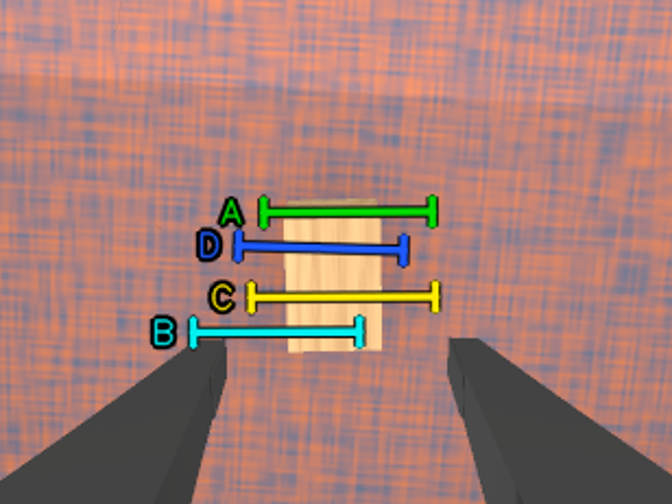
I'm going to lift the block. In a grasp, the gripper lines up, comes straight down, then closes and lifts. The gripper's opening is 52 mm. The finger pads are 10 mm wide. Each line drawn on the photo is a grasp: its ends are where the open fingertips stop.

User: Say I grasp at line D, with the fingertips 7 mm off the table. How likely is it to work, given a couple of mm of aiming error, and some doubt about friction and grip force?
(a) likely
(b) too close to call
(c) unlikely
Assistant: a
